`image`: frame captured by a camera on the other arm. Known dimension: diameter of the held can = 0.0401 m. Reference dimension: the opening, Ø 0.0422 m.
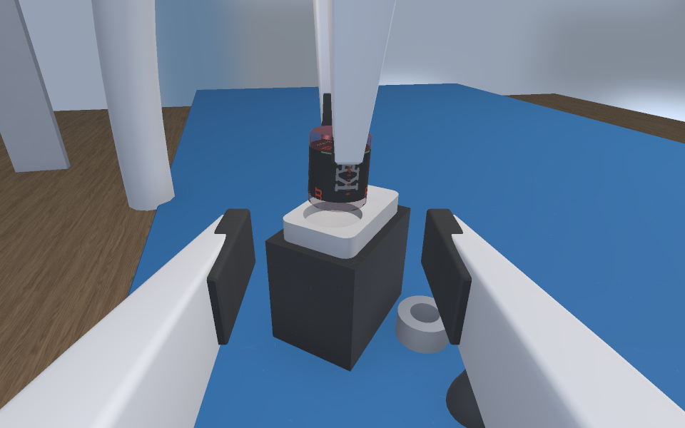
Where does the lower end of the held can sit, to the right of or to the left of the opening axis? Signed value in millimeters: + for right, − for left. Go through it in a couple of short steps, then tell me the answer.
Lower end at (336, 201), opening at (332, 213)
Gap along the axis ≈ 10.8 mm
Pushed straight in, it lands at (336, 215)
Its miss has a component of 3.9 px right
Scale that way ≈ 1.42 px/mm
Offset = 3.9 / 1.42 = 2.7 mm
Answer: 2.7
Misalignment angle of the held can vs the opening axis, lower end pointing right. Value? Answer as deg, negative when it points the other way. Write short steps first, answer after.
Lower end at (336, 201)
20 mm back along its center line: (338, 174)
If it were straight, that would be at (337, 174)
The difference has a component of 1.1 px right
At about 1.5 px/mm, that's 1.1 / 1.5 = 0.7 mm
Its tail end leans asin(0.7 / 20) = 2° that way, so its lower end points left
Answer: -2
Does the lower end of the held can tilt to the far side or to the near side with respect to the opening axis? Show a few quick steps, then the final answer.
If it were straight, the held can would be seen about 65° from end-on
It's seen about 68° from end-on
Its tail end leans 68 - 65 = 3° to the far side, so its lower end points to the near side
Answer: near side
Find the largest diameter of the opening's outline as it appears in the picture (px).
59
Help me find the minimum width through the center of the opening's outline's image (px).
26
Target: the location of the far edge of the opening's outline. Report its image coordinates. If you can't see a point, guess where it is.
(333, 201)
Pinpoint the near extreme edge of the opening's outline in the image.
(332, 227)
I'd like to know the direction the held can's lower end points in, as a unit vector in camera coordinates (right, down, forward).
[-0.05, 0.91, 0.40]
